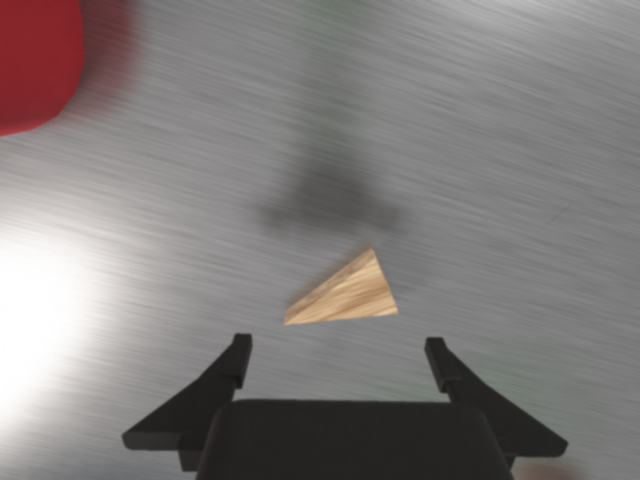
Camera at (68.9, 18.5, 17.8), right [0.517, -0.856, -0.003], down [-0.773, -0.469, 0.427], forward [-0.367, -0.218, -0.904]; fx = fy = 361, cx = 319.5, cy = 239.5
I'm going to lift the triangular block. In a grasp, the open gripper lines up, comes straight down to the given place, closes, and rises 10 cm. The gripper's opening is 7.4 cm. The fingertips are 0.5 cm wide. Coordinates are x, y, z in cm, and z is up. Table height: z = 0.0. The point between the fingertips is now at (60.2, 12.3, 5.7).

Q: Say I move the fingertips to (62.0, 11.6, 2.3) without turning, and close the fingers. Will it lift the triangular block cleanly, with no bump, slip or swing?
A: No.

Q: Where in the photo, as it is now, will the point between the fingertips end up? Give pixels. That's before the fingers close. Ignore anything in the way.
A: (367, 278)

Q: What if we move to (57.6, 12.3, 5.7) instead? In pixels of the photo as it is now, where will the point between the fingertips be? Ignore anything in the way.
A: (308, 379)

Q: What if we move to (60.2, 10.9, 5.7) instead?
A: (366, 355)
